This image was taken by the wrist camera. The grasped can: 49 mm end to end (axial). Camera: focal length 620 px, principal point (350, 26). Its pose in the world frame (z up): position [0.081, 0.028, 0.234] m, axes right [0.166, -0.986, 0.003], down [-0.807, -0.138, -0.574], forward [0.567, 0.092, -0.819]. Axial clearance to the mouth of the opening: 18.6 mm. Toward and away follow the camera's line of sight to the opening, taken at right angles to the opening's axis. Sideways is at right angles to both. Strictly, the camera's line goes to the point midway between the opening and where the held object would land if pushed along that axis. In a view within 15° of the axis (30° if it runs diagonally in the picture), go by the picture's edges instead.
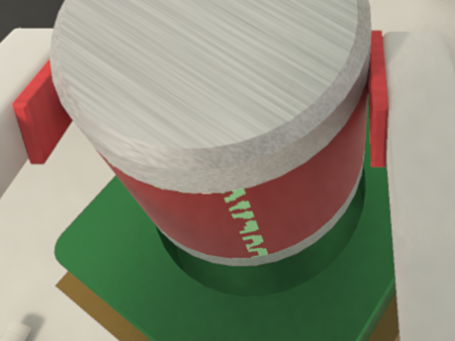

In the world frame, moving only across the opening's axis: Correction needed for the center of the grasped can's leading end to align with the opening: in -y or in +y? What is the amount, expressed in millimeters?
+y, 1.0 mm

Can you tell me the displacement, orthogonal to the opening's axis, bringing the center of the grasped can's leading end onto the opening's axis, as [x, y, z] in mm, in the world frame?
[0.6, 1.0, 0.0]

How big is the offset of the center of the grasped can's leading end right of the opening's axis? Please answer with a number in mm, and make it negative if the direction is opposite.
0.6

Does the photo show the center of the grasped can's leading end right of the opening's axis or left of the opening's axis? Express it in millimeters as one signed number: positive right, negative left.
0.6

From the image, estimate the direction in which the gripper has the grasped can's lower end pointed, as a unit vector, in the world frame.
[0.00, 0.00, -1.00]

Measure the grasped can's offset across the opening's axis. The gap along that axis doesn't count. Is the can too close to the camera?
Yes.

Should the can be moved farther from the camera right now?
Yes

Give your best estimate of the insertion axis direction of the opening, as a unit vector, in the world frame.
[0.00, 0.00, -1.00]

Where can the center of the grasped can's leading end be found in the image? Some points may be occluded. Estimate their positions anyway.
(253, 154)

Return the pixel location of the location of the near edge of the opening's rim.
(292, 288)

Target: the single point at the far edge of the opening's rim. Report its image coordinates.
(233, 96)

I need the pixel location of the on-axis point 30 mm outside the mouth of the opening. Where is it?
(242, 126)

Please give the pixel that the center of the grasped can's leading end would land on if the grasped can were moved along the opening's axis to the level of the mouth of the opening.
(263, 186)

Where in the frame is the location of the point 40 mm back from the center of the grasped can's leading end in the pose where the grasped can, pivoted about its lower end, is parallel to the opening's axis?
(221, 49)
